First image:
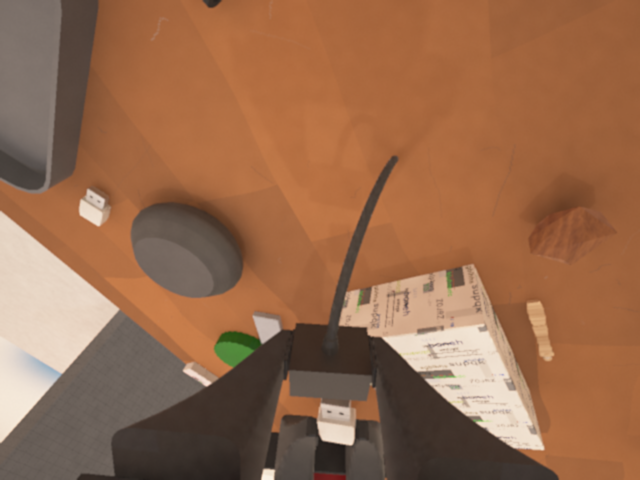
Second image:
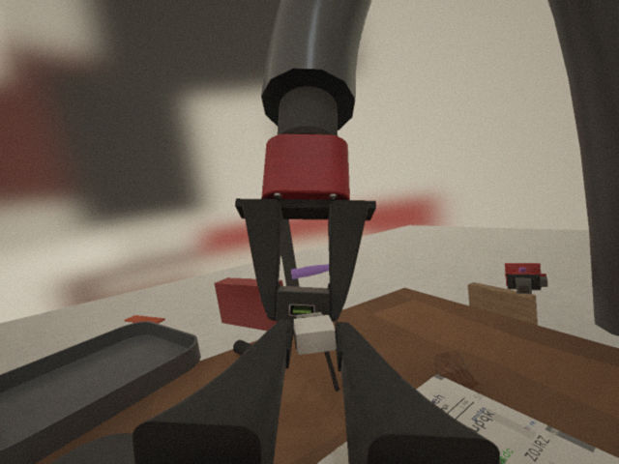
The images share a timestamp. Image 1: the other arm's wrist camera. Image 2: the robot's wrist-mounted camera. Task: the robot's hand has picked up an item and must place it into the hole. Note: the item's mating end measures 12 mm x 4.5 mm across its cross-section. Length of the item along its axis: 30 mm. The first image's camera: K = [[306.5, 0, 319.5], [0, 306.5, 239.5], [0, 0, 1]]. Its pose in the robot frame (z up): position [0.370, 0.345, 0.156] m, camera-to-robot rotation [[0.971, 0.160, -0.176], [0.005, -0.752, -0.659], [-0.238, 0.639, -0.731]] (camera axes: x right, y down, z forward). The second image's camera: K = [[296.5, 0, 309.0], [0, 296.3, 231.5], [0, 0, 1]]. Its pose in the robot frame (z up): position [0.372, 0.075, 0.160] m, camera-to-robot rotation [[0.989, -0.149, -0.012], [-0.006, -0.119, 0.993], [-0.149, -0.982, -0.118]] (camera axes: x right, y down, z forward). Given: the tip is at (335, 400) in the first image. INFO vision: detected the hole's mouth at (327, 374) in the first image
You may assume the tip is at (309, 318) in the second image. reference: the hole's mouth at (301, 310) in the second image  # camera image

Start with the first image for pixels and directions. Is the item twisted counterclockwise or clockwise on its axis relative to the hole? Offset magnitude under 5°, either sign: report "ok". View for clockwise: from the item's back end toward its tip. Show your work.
Across its tip, its midline runs from (321, 398) to (349, 402)
Matched to the hole, that would run from (321, 400) to (349, 400)
So it's rolled about 8° counterclockwise
=> counterclockwise
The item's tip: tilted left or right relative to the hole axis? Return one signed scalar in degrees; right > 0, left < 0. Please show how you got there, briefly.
Tip at (335, 400)
30 mm back along its center line: (338, 433)
If it were straight, that would be at (331, 435)
The difference has a component of 6.7 px right
At about 2.13 px/mm, that's 6.7 / 2.13 = 3.1 mm
Its back end leans asin(3.1 / 30) = 6° that way, so its tip points left
=> -6
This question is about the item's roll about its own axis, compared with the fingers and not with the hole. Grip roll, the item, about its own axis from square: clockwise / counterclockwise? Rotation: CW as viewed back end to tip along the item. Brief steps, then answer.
Across its tip, its midline runs from (321, 398) to (349, 402)
Square in the fingers, that would run from (321, 400) to (349, 400)
So it's rolled about 8° counterclockwise
=> counterclockwise
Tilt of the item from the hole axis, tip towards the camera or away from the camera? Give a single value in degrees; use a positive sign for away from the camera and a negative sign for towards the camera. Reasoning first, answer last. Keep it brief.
Tip at (335, 400)
30 mm back along its center line: (338, 433)
If it were straight, that would be at (331, 435)
The difference has a component of 2.8 px away from the camera
At about 2.26 px/mm, that's 2.8 / 2.26 = 1.2 mm
Its back end leans asin(1.2 / 30) = 2° that way, so its tip points towards the camera
=> -2
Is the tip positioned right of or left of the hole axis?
right
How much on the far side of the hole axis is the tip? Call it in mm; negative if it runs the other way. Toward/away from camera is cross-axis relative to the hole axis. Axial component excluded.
-0.2
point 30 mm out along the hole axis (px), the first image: (324, 414)
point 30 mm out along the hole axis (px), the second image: (299, 327)
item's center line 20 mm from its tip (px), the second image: (313, 332)
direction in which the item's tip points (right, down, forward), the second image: [-0.09, -0.01, 1.00]
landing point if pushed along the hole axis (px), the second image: (309, 309)
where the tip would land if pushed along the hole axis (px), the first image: (338, 376)
